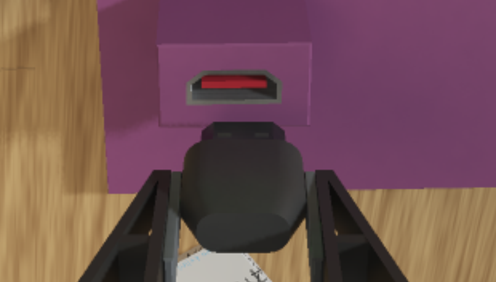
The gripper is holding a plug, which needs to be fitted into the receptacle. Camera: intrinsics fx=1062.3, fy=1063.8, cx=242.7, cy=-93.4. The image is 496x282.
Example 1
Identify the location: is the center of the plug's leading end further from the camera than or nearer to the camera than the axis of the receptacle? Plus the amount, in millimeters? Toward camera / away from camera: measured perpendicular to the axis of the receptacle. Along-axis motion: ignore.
Further, 5 mm
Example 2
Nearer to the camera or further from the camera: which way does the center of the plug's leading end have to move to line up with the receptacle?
Nearer
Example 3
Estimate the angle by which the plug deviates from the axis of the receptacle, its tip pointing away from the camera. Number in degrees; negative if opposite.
3
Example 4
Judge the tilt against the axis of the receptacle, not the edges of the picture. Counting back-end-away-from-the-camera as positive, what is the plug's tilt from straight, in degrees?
-3 degrees
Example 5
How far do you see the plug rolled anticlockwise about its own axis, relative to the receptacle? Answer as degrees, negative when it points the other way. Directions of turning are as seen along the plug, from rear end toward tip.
0
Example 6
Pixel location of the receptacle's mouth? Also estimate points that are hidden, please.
(234, 87)
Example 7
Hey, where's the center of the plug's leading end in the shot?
(243, 132)
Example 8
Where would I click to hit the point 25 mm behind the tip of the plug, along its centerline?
(243, 227)
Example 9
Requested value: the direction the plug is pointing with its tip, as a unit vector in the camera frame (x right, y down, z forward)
[0.00, -0.36, 0.93]
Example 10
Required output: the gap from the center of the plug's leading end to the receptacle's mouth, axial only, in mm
6 mm
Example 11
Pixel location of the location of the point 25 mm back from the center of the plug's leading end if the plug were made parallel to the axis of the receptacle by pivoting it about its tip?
(248, 234)
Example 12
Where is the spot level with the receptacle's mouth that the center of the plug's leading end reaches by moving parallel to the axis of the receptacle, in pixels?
(242, 110)
